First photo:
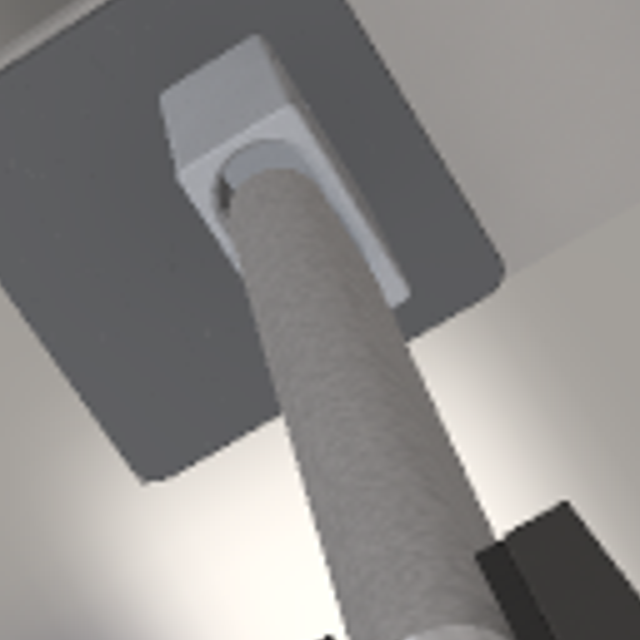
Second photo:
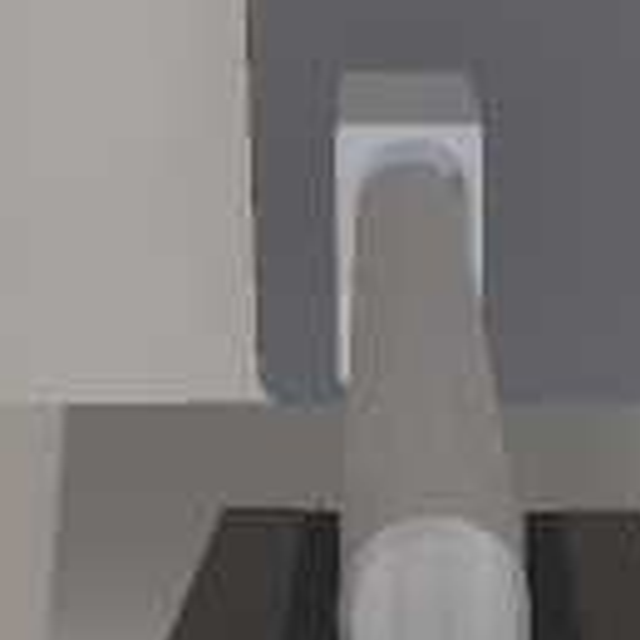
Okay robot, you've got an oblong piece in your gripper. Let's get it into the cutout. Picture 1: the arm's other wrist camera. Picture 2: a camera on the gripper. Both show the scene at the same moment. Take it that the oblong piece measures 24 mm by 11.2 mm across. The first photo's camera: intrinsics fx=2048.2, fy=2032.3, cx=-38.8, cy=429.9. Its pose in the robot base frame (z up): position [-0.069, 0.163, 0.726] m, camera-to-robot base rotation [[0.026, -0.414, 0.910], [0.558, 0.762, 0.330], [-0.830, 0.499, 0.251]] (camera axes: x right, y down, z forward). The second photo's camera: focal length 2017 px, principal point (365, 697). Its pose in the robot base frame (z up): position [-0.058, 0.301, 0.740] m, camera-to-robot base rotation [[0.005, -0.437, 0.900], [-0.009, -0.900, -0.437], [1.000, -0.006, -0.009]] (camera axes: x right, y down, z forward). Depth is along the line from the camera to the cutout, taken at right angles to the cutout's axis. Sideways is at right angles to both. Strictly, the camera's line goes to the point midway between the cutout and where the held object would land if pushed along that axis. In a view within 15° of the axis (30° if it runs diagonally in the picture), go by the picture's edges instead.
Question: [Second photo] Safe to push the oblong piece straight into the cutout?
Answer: Yes. It's lined up and straight, so slide it straight in.
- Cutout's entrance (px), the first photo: (296, 236)
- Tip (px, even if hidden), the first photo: (304, 256)
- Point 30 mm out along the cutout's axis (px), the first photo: (331, 329)
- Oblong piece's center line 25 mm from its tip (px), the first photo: (335, 337)
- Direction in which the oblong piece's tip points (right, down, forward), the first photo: [0.03, -0.41, 0.91]
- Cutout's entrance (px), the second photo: (408, 258)
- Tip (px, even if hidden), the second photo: (408, 274)
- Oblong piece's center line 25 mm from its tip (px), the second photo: (412, 339)
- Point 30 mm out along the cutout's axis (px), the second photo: (413, 333)
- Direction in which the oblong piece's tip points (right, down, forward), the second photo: [0.01, -0.44, 0.90]
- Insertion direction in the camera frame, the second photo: [0.01, -0.44, 0.90]
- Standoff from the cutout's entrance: 7.1 mm
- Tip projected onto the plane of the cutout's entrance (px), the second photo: (407, 258)
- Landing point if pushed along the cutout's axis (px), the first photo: (297, 236)
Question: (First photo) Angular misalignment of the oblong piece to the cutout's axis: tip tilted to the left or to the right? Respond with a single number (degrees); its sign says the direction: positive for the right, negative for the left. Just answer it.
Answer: 0
